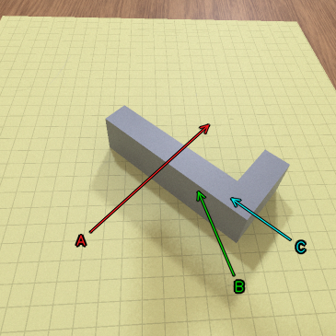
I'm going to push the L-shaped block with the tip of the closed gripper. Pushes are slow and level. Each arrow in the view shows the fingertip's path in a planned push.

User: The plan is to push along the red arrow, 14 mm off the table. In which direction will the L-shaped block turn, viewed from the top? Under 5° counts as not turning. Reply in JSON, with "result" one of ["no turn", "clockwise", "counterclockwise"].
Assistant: {"result": "clockwise"}
